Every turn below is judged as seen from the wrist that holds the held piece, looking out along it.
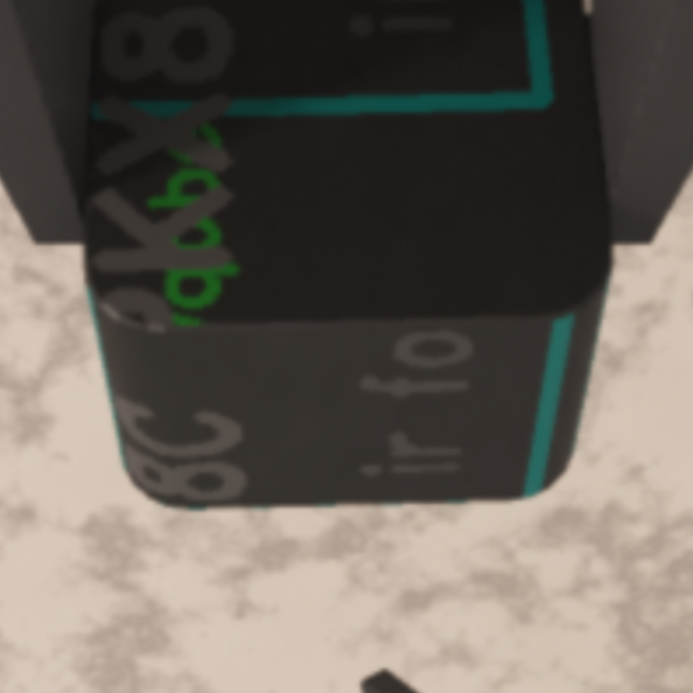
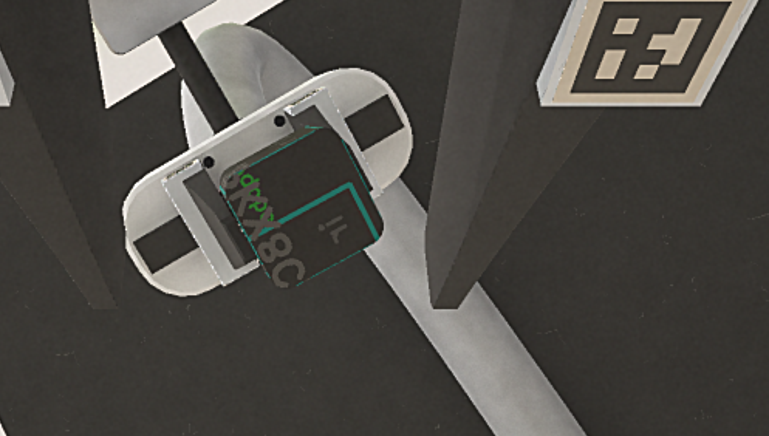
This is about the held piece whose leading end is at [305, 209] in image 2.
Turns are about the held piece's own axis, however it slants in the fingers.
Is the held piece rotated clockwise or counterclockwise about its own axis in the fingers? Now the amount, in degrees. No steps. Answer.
Counterclockwise, 2 degrees
